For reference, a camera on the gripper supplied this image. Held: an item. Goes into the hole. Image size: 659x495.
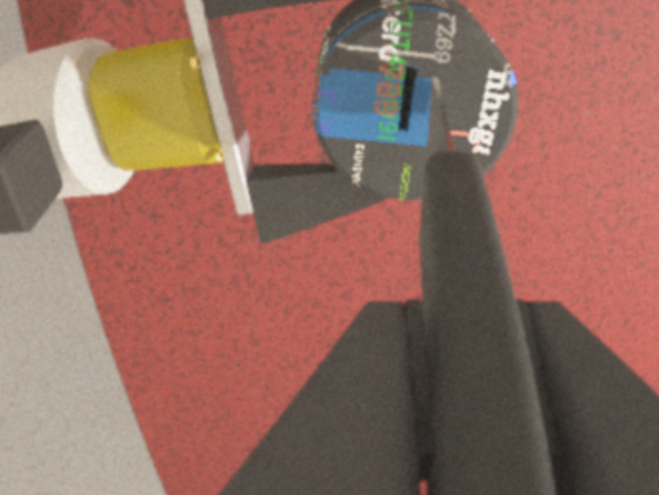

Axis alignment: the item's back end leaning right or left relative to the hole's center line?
left

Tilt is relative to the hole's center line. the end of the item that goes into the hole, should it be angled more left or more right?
left

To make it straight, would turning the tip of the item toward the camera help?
Yes

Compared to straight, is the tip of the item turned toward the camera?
No

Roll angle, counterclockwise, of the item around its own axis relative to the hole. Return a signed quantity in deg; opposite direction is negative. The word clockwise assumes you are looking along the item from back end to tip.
4.5

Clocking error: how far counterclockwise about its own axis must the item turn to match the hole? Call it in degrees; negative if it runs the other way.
-4.5
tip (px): [431, 99]
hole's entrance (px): [407, 99]
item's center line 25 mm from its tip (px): [437, 133]
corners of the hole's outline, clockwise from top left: [406, 66], [417, 67], [408, 131], [397, 130]
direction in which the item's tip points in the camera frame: [0.12, -0.58, 0.81]
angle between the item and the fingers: 13.7°
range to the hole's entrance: 16.8 cm
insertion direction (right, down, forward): [0.06, -0.61, 0.79]
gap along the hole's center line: 0.4 mm
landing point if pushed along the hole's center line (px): [431, 98]
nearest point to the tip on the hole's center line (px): [407, 100]
